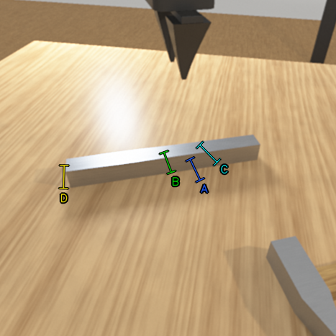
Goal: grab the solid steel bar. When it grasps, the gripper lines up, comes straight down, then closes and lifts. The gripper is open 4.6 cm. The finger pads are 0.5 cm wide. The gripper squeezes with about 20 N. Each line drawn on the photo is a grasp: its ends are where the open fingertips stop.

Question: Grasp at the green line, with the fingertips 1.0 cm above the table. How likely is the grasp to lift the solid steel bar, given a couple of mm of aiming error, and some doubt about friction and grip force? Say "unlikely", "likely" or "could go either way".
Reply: likely
